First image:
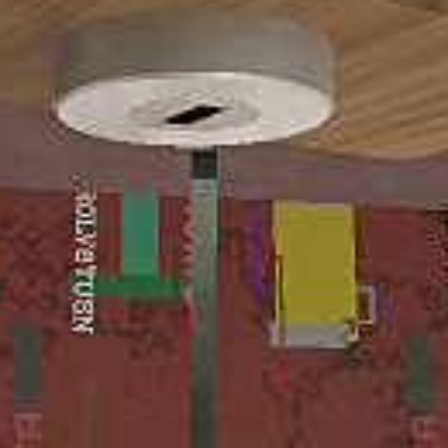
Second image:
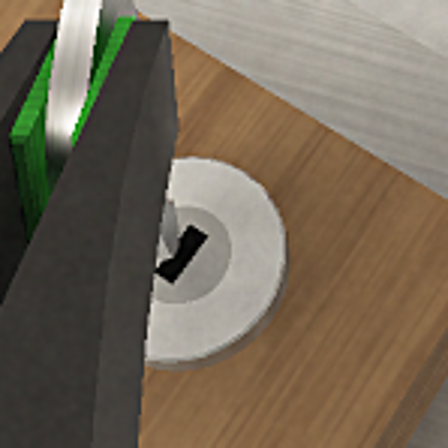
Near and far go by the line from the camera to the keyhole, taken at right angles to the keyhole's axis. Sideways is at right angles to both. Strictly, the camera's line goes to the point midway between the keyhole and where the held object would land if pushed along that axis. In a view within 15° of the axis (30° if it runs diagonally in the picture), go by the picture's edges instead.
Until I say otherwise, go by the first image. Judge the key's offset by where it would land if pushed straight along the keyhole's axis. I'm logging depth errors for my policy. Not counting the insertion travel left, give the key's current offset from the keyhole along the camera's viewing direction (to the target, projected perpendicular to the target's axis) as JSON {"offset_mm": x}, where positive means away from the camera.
{"offset_mm": 1}
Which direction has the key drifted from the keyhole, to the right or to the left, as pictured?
It has drifted to the right.
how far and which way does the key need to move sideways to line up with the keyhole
1 mm left
